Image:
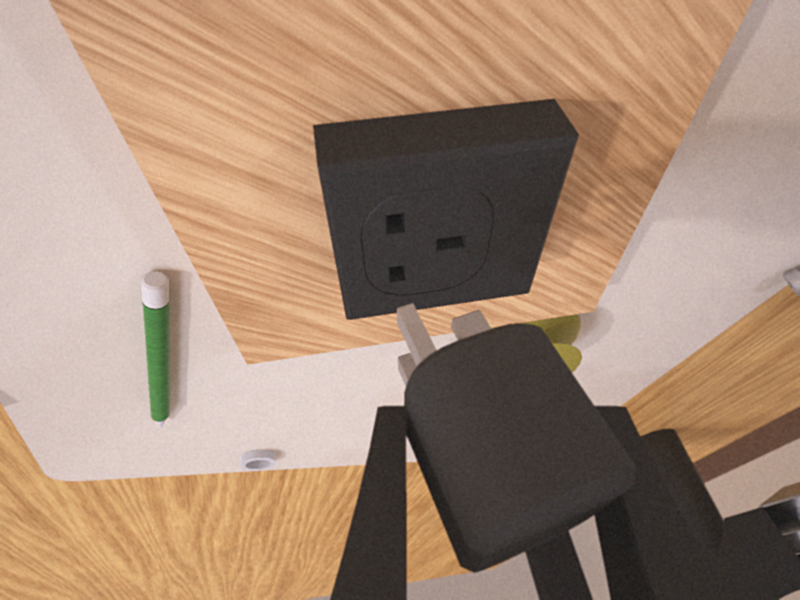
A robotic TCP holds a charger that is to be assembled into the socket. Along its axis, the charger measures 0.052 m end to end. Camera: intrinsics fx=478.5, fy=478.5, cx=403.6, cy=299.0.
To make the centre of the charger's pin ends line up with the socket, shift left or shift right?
Right
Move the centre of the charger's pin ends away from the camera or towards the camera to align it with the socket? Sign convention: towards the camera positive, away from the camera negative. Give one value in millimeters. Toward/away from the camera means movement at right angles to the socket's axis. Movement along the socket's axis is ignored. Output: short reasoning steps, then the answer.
Leading end at x=438, y=326, socket at x=427, y=247
Gap along the axis ≈ 32.3 mm
Pushed straight in, it lands at x=415, y=237
Its miss has a component of 12.3 px towards the camera
Scale that way ≈ 2.27 px/mm
Offset = 12.3 / 2.27 = 5.4 mm
=> -5.4
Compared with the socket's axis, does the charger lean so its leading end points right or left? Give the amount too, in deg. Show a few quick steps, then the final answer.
Leading end at x=438, y=326
50 mm back along its center line: x=541, y=520
If it were straight, that would be at x=493, y=535
The difference has a component of 50.3 px right
At about 5.11 px/mm, that's 50.3 / 5.11 = 9.8 mm
Its rear end leans asin(9.8 / 50) = 11° that way, so its leading end points left
=> Left, 11°
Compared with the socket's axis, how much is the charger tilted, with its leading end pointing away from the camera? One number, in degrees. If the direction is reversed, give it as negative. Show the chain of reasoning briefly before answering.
If it were straight, the charger would be seen about 57° from end-on
It's seen about 61° from end-on
Its rear end leans 61 - 57 = 4° away from the camera, so its leading end points towards the camera
=> -4
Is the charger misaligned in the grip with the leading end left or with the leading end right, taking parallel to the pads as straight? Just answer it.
Left
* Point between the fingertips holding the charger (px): x=495, y=417
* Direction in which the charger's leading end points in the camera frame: [-0.37, -0.74, 0.56]
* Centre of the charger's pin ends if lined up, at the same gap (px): x=452, y=333
